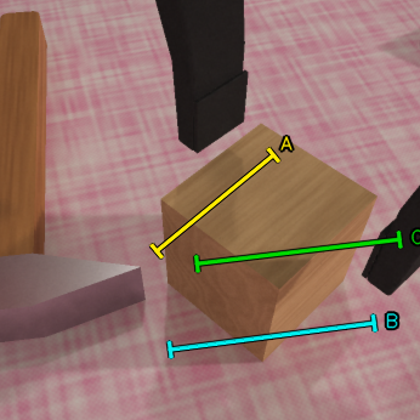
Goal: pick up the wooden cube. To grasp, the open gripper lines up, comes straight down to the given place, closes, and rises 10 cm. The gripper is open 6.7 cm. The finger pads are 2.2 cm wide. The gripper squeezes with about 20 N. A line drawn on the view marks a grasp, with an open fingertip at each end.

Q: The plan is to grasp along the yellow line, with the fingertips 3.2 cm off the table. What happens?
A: It's held firmly, and lifts cleanly.
